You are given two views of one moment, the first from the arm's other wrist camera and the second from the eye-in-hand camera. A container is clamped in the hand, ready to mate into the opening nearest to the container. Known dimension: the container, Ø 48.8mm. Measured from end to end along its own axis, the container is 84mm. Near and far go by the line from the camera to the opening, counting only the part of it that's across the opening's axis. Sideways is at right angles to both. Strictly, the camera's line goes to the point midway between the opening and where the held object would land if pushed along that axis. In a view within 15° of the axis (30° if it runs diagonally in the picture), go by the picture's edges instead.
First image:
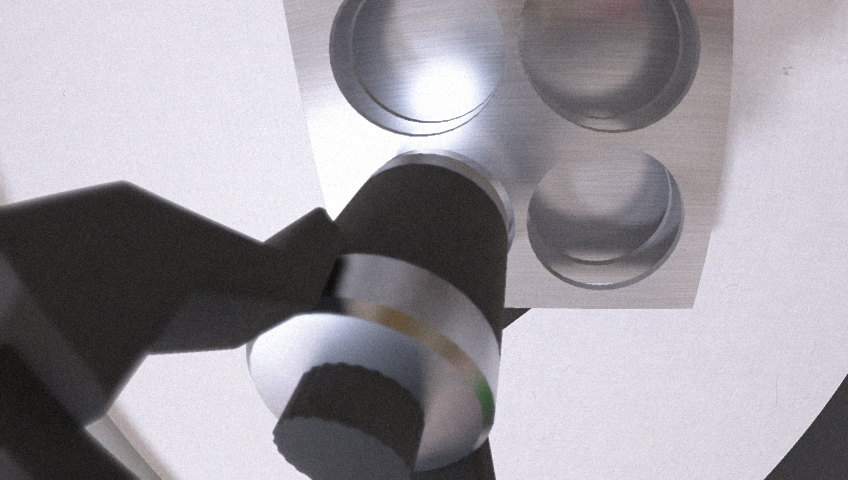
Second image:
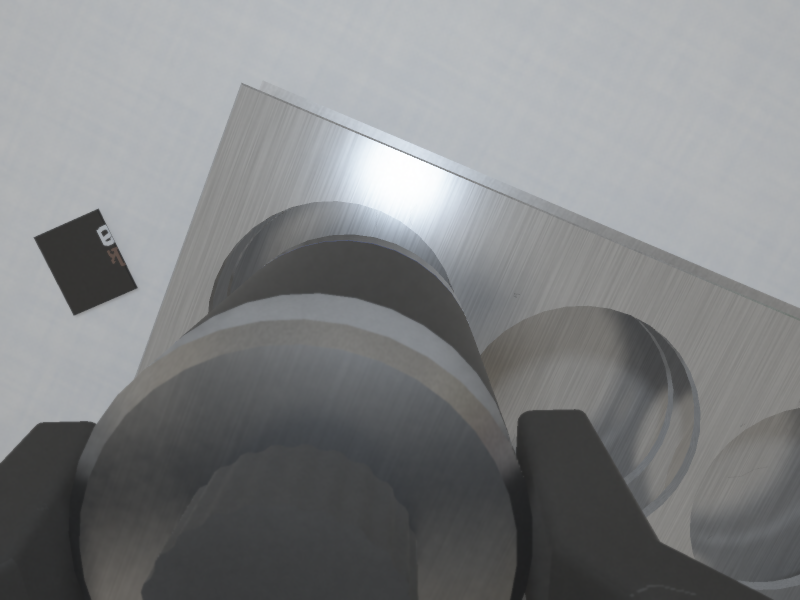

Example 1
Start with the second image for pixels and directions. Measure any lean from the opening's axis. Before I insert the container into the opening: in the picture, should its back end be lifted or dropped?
Lifted
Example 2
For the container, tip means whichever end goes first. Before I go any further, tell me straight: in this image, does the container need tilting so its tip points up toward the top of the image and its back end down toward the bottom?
No
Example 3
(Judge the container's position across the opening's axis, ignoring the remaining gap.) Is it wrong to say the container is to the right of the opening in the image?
No
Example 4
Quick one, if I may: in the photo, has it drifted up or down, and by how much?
Down, 3.1 mm
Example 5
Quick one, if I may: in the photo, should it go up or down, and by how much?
Up, 3.1 mm
